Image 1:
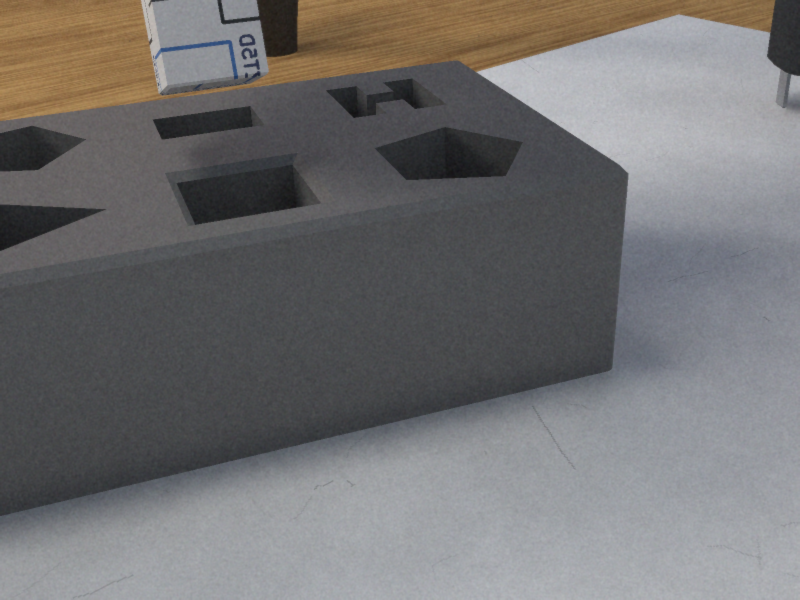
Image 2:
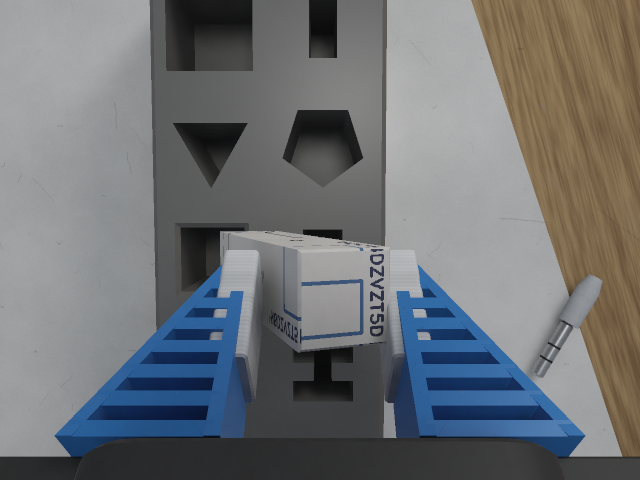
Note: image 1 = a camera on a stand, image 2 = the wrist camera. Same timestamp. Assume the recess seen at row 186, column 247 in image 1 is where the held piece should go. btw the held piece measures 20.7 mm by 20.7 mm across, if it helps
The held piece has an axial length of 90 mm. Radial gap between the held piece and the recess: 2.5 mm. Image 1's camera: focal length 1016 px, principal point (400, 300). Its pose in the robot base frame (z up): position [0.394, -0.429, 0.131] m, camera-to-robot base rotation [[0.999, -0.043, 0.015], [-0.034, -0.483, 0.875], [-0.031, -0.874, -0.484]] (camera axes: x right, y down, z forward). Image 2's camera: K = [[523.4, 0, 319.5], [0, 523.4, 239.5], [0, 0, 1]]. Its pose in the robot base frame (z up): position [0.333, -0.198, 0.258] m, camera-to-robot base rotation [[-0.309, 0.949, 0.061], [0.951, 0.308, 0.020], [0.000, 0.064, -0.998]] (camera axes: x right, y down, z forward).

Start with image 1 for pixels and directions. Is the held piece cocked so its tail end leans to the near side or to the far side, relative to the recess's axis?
Far side
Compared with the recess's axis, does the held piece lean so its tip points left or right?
Right
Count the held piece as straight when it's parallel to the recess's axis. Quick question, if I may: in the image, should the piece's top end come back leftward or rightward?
It should come back 4° rightward.
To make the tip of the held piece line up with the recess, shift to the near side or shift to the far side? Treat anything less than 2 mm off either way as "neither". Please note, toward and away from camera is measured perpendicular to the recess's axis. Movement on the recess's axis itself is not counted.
Near side
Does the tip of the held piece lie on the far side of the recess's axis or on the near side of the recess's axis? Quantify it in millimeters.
16 mm to the far side
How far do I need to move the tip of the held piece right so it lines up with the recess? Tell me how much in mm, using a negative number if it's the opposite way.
5
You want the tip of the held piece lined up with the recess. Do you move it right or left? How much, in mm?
5 mm right
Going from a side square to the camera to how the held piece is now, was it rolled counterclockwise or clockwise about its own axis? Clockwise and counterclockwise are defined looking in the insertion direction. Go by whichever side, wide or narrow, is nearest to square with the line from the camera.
Counterclockwise
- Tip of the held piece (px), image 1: (212, 85)
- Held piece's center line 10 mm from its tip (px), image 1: (203, 37)
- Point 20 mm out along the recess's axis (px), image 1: (236, 92)
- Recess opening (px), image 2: (212, 260)
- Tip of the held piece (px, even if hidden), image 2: (248, 259)
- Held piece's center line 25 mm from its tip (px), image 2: (265, 266)
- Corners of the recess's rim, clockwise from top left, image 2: (179, 227), (244, 227), (244, 292), (180, 292)
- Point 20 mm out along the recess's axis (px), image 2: (200, 265)
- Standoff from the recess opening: 17 mm
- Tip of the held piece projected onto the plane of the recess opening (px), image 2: (254, 255)
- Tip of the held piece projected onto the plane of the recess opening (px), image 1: (221, 160)
